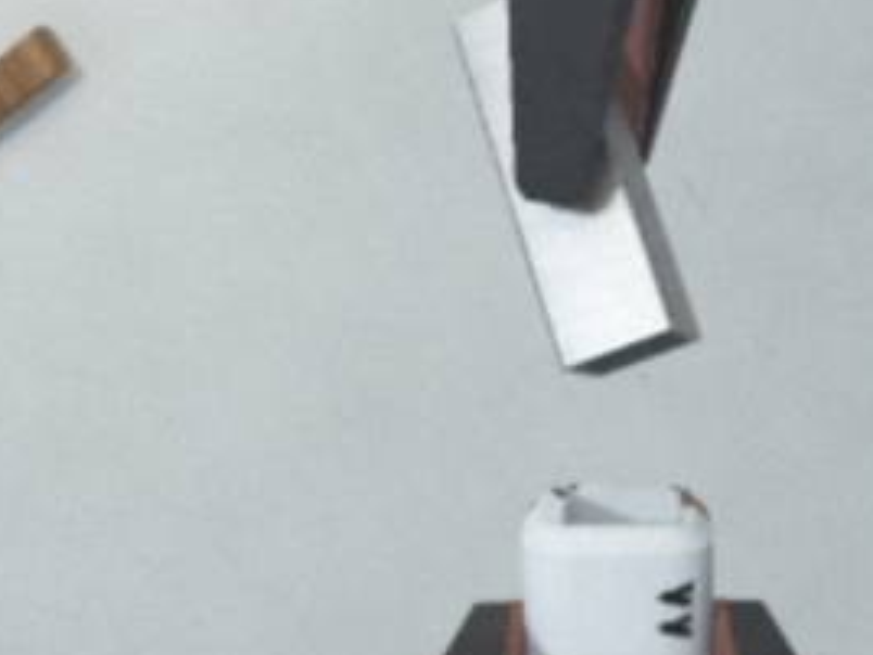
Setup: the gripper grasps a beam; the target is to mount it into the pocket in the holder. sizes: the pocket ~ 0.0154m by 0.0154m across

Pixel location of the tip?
x=633, y=353
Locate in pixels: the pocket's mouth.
x=622, y=506
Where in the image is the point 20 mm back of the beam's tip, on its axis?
x=585, y=207
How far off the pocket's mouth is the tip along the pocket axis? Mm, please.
20.8 mm
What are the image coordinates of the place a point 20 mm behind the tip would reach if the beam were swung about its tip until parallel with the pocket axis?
x=633, y=191
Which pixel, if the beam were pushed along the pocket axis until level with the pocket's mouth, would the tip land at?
x=634, y=514
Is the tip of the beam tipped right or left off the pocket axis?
right
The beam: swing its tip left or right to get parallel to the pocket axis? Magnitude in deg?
left, 18°
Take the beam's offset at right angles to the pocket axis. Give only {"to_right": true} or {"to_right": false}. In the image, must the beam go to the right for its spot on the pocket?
{"to_right": false}
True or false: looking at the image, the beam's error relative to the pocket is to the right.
True
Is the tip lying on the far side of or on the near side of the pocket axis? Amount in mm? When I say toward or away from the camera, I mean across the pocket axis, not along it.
near side, 3.5 mm
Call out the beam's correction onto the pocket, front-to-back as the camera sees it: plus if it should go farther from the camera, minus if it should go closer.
+3.5 mm
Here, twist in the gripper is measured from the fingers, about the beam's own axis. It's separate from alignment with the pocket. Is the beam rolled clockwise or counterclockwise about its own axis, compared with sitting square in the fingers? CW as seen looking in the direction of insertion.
counterclockwise
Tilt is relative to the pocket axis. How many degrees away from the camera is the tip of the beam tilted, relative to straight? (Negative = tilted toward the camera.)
-20°
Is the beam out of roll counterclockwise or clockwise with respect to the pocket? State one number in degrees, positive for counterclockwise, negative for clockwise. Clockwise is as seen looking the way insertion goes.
-15
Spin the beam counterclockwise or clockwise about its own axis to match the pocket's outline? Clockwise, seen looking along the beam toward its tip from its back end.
counterclockwise
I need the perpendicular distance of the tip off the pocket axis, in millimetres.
3.8 mm
